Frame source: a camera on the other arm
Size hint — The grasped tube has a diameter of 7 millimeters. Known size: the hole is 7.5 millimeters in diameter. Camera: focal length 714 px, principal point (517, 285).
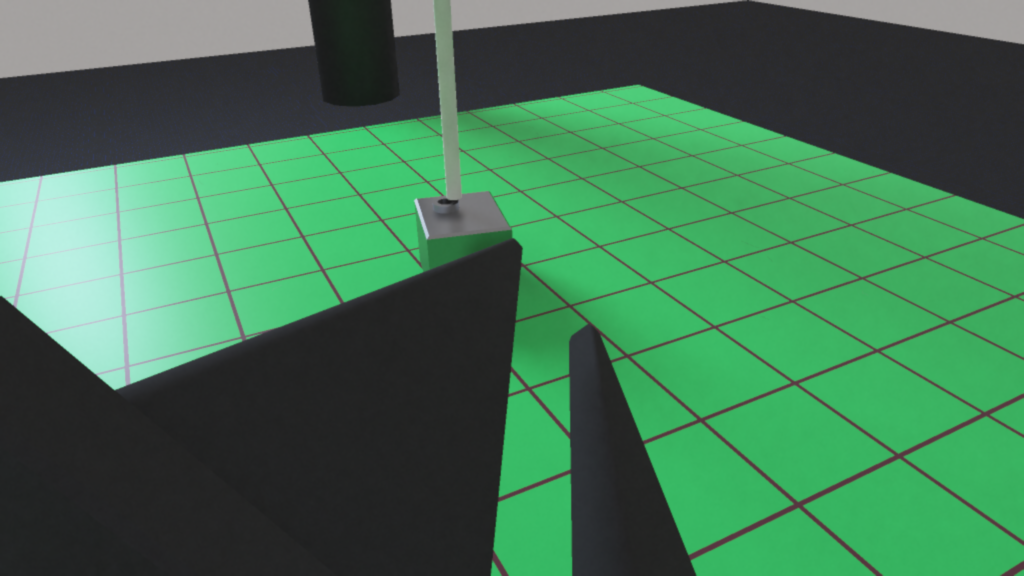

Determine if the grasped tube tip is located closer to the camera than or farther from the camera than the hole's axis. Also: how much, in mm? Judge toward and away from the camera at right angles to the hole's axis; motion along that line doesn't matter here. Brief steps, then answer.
Tip at (454, 197), hole at (445, 201)
Gap along the axis ≈ 1.2 mm
Pushed straight in, it lands at (454, 199)
Its miss has a component of 1.2 px farther from the camera
Scale that way ≈ 0.82 px/mm
Offset = 1.2 / 0.82 = 1.5 mm
Final answer: 1.5 mm farther

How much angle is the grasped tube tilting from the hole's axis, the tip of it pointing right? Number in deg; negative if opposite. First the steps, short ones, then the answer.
Tip at (454, 197)
50 mm back along its center line: (447, 88)
If it were straight, that would be at (447, 88)
The difference has a component of 0.1 px right
At about 2.35 px/mm, that's 0.1 / 2.35 = 0.0 mm
Its back end leans asin(0.0 / 50) = 0° that way
Final answer: 0

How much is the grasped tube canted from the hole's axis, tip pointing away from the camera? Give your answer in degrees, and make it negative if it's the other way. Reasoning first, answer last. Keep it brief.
Tip at (454, 197)
50 mm back along its center line: (447, 88)
If it were straight, that would be at (447, 88)
The difference has a component of 0.0 px farther from the camera
At about 0.57 px/mm, that's 0.0 / 0.57 = 0.0 mm
Its back end leans asin(0.0 / 50) = 0° that way
Final answer: 0

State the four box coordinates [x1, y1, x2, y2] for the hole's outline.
[437, 198, 453, 204]

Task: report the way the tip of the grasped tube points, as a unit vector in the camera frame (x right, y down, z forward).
[0.02, 0.87, 0.49]
